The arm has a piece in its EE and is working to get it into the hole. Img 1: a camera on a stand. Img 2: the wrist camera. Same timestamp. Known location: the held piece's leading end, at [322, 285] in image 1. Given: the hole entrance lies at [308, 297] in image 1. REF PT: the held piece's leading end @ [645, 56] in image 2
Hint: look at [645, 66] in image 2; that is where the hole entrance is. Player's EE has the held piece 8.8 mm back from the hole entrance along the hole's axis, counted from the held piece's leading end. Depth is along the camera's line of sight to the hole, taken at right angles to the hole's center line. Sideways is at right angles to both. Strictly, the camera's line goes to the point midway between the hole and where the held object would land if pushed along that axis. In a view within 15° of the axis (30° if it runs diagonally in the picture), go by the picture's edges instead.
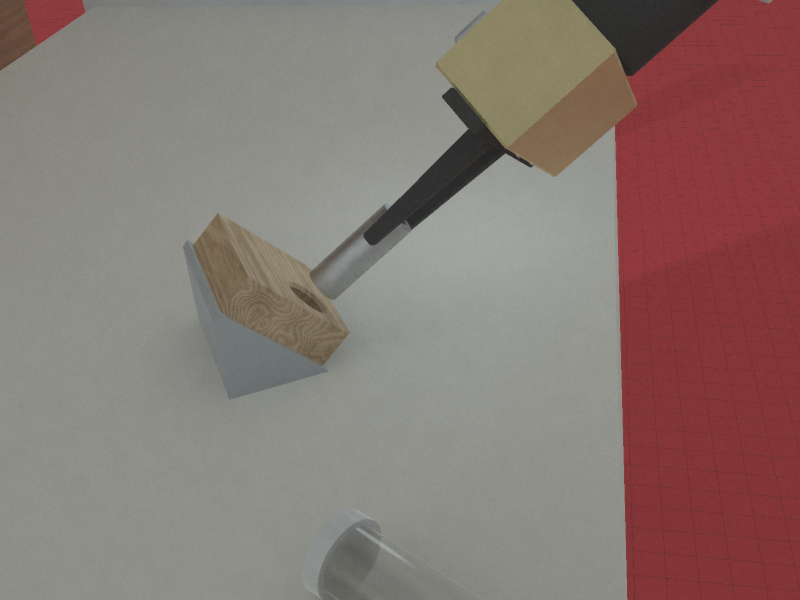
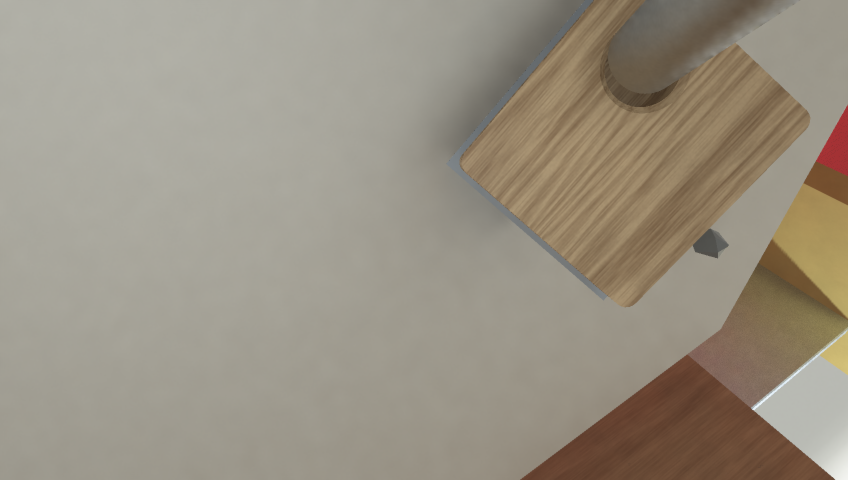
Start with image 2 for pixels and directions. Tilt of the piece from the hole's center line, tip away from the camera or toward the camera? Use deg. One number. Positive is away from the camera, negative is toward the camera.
-6
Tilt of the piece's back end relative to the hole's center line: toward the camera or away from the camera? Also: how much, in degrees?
Away, 6°
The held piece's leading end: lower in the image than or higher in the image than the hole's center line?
Higher
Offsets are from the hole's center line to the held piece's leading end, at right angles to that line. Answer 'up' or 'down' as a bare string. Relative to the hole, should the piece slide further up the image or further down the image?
down
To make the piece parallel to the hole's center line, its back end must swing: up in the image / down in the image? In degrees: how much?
Down, 7°
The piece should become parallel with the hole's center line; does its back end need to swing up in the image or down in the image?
Down
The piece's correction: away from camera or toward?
Away from the camera.
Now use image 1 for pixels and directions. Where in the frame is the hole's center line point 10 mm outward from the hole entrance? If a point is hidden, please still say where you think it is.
[320, 282]
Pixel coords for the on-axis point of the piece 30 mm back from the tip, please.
[365, 247]
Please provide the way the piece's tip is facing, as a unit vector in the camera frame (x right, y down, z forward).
[-0.73, 0.63, 0.26]
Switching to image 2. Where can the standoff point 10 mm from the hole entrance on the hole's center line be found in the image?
[661, 59]
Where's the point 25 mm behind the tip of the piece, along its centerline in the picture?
[701, 8]
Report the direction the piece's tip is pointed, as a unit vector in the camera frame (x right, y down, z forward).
[0.00, 0.00, 1.00]
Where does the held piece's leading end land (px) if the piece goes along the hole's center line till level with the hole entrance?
[632, 63]
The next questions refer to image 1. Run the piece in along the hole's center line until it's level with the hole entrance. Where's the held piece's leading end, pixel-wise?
[312, 298]
